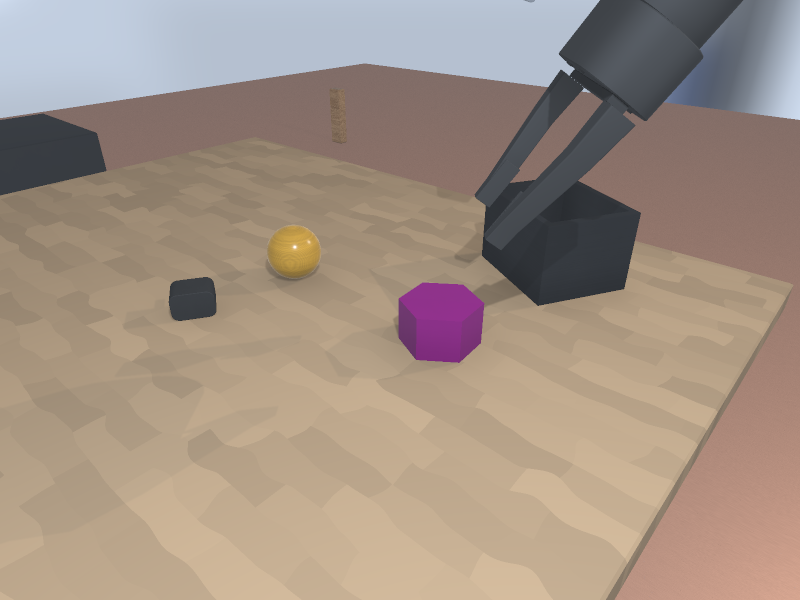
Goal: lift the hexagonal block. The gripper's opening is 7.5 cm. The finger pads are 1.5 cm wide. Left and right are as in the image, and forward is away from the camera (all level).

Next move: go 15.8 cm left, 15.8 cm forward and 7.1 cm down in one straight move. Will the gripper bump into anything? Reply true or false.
true
